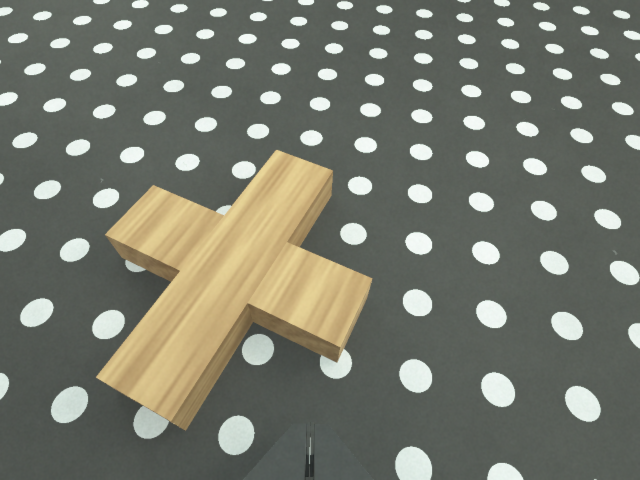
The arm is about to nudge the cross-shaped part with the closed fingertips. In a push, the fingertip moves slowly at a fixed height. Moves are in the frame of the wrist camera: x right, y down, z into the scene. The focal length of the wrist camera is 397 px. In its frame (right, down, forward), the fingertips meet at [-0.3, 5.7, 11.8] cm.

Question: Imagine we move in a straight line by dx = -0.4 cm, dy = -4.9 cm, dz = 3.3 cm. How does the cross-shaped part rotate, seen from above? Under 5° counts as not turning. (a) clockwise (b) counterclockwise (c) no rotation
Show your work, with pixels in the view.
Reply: The push goes from [310, 432] to [302, 262].
In the view, it goes mostly up.
The center of mass is at [238, 267].
The push's line passes right of the center of mass.
Pushing up, right of the center of mass, turns it counterclockwise.
Answer: b
